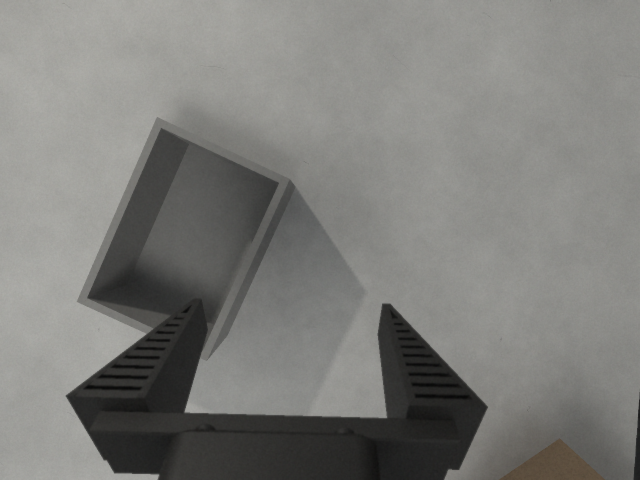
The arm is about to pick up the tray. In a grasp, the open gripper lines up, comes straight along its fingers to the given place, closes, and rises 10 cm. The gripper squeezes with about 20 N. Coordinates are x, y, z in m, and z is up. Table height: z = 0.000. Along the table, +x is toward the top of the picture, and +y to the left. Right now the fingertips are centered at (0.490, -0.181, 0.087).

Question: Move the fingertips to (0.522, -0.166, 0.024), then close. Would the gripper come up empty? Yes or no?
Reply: No
